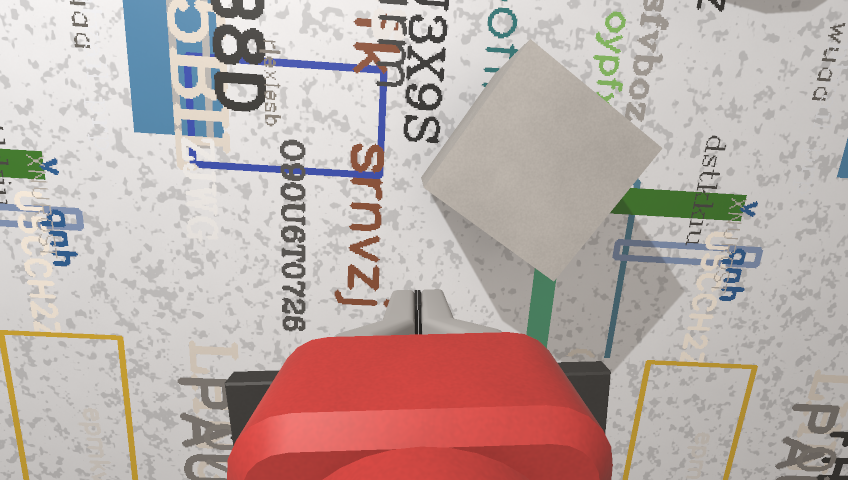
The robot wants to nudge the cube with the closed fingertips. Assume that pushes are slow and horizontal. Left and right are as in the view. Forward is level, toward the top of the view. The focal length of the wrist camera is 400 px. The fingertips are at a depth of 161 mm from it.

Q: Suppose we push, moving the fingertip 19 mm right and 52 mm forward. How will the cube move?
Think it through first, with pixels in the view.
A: The push goes from (418, 316) to (467, 187).
In the view, it goes mostly up.
The center of mass is at (520, 165). Projected to the push's height, it's at (531, 166).
The push's line passes left of the center of mass.
Pushing up, left of the center of mass, turns it clockwise.
Answer: It slides, and turns clockwise by about 20° (seen from above).
